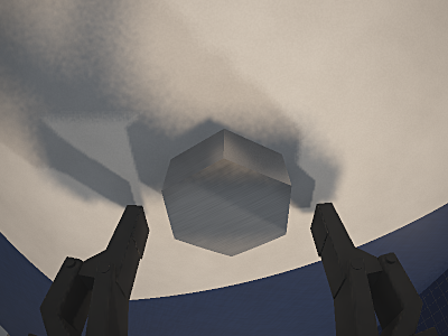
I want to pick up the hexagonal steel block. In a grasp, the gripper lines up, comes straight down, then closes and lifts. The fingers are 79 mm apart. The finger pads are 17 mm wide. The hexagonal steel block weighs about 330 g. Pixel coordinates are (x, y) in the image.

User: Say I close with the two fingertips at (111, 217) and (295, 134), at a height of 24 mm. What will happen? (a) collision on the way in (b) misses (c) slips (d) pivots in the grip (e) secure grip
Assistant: b
